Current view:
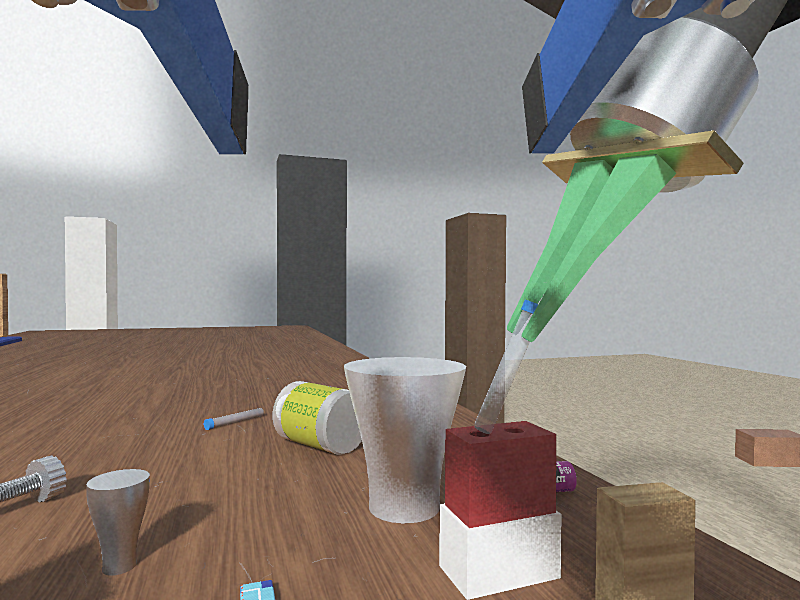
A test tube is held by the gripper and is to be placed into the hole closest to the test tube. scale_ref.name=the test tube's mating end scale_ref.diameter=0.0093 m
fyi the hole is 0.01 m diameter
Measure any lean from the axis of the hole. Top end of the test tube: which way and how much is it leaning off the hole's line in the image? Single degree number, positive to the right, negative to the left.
22°
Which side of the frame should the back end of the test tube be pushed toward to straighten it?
Left
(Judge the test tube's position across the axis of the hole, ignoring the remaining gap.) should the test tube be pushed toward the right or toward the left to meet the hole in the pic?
toward the left
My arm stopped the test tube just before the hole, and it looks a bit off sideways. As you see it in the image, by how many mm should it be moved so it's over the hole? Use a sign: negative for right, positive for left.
+1.0 mm
